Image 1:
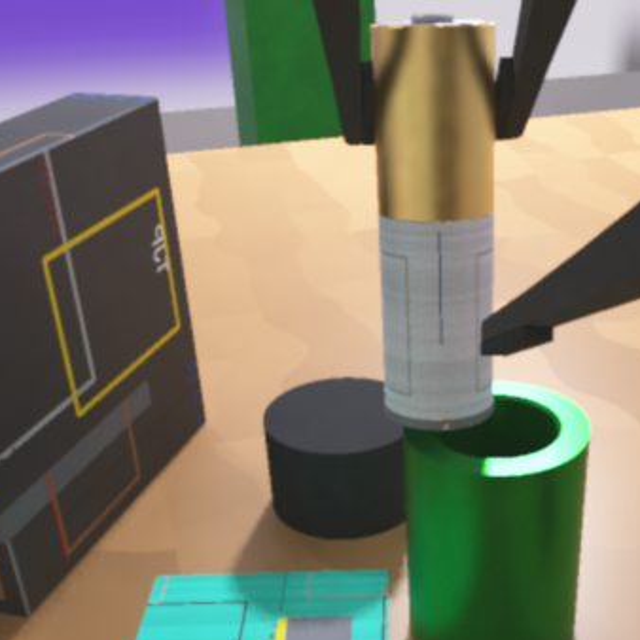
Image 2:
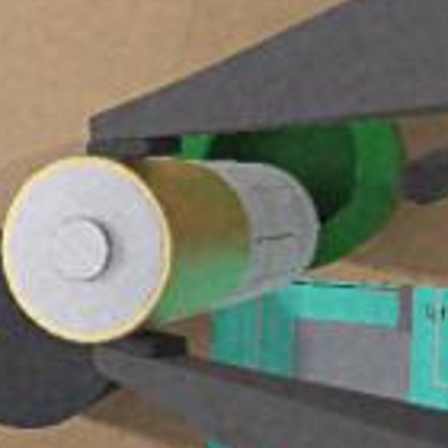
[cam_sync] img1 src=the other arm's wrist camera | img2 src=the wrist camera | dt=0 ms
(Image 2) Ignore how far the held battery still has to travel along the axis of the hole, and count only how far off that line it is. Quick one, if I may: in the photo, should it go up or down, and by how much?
Up, 10.7 mm
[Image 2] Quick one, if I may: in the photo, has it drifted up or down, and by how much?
Down, 10.7 mm
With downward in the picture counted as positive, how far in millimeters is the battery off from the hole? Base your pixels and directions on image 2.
+10.7 mm
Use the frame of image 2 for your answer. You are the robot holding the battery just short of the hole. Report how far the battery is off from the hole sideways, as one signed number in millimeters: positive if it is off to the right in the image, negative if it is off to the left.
-4.0 mm
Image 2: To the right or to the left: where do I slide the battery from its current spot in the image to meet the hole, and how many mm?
To the right, 4.0 mm
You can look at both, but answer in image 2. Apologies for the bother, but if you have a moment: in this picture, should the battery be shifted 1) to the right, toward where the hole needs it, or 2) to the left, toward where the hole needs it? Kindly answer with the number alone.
1
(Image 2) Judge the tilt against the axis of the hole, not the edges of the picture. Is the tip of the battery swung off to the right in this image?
Yes.
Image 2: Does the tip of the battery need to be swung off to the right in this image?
No.
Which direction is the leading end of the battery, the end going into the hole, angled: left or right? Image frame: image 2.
right
